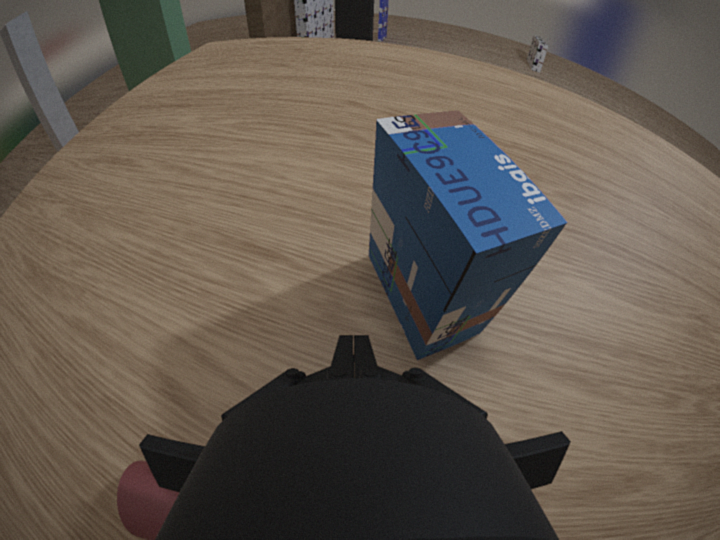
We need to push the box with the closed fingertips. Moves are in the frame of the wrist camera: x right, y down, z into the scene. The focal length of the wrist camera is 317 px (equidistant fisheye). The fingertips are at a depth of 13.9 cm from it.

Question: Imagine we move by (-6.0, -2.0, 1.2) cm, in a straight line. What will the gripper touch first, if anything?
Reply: Nothing

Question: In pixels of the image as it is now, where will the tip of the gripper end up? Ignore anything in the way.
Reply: (236, 304)
